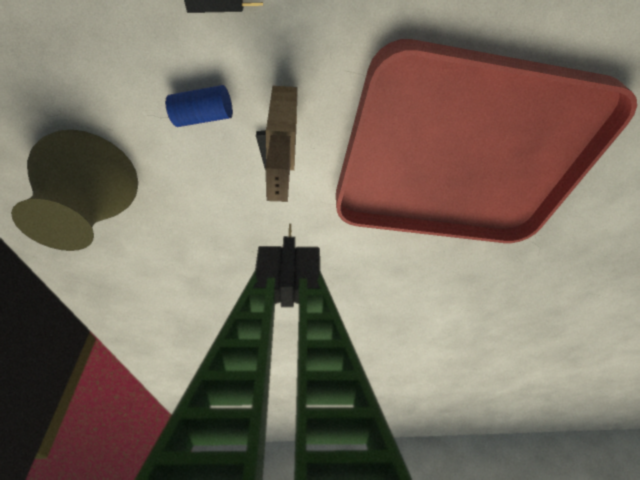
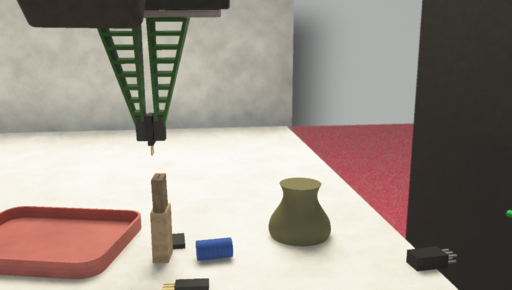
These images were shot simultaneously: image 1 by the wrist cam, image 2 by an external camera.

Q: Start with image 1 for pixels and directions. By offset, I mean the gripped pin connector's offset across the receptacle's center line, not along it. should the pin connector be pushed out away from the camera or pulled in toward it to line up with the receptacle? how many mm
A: pulled in toward the camera, 11 mm

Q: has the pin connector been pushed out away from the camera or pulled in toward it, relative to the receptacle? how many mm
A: pushed out away from the camera, 11 mm

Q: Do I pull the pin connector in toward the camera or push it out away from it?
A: Pull it in toward the camera, 11 mm.

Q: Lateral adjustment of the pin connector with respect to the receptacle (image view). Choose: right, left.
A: Left

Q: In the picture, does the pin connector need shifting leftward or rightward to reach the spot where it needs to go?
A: It needs shifting leftward.

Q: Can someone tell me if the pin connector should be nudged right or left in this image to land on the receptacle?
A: It should be nudged left.
